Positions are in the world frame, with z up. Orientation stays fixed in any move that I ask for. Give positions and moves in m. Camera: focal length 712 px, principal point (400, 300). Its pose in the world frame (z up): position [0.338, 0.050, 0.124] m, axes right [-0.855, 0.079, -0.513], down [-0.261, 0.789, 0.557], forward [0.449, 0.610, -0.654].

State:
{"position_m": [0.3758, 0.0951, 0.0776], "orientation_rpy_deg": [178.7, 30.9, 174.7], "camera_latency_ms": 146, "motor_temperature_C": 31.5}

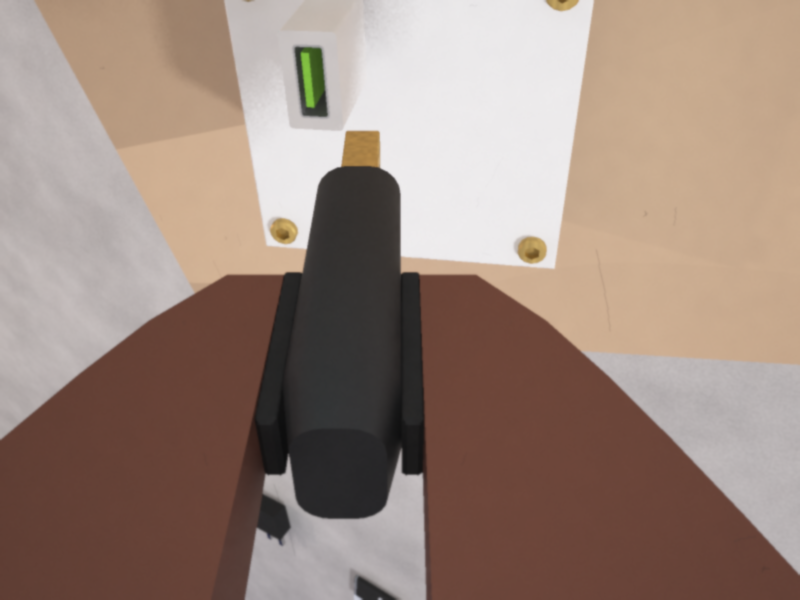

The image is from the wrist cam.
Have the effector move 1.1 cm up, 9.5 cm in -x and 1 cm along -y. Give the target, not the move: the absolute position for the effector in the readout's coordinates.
[0.2808, 0.0851, 0.0886]
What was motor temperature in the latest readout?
31.5 C
